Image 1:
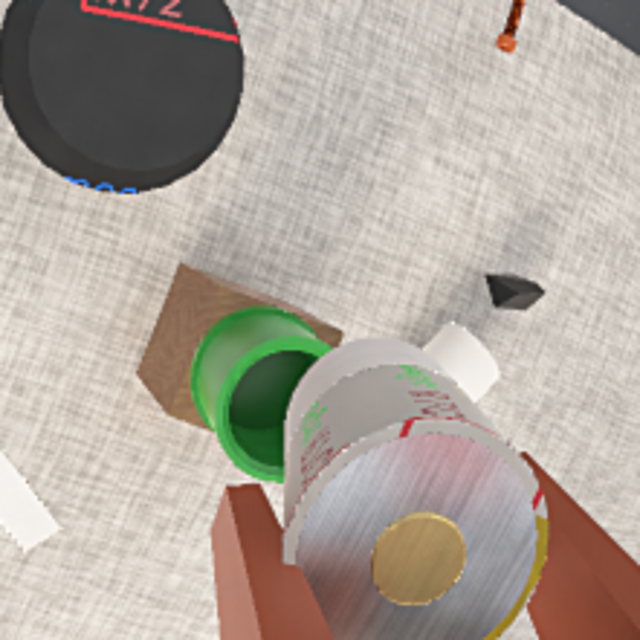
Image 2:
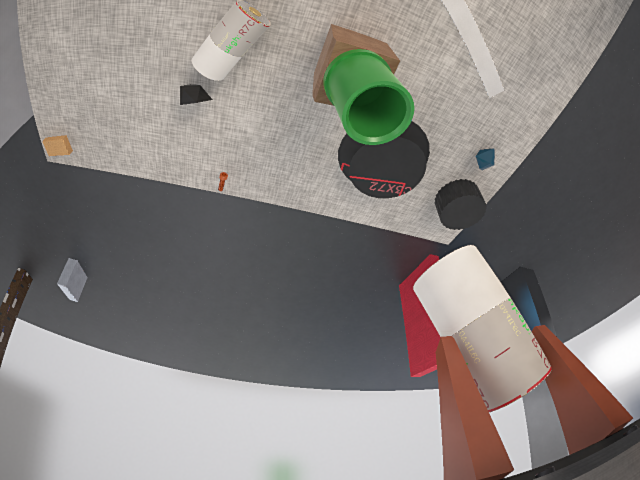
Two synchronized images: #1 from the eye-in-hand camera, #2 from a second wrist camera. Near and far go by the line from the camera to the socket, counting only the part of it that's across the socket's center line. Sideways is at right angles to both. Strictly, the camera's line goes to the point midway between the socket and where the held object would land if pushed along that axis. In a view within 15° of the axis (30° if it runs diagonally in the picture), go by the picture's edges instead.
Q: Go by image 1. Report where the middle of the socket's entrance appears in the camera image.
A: [288, 411]

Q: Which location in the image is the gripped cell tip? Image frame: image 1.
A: [372, 427]

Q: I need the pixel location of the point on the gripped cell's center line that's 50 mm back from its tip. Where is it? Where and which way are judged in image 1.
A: [407, 524]

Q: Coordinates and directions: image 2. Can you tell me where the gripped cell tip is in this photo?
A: [445, 269]

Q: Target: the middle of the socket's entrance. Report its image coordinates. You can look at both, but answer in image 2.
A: [379, 114]

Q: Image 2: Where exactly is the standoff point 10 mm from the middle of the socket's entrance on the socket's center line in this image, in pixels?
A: [384, 124]

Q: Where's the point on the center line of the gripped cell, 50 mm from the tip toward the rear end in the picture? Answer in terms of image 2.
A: [504, 368]

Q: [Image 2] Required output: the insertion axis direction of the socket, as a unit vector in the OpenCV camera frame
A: [-0.16, -0.80, 0.57]

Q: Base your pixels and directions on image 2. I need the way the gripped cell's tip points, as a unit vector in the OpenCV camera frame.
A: [-0.37, -0.76, 0.53]

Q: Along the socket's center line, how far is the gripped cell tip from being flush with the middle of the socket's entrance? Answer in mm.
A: 89.3 mm

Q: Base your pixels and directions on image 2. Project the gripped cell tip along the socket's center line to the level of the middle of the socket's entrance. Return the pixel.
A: [385, 142]

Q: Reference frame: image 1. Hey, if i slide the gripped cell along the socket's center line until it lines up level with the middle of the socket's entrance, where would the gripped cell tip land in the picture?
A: [274, 340]

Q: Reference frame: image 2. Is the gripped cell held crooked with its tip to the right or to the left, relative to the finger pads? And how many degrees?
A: left, 24°

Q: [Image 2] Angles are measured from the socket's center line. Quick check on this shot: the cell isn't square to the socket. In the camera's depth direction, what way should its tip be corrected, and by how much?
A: Away from the camera, 7°

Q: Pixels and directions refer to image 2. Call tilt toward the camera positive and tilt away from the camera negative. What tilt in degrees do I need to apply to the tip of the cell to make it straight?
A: -7°

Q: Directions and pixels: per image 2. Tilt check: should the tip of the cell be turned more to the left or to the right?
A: right

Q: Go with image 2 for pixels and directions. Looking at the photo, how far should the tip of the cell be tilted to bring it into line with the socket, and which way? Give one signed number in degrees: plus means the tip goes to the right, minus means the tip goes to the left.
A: 10°

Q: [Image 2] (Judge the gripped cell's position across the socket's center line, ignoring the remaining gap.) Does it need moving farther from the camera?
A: No.
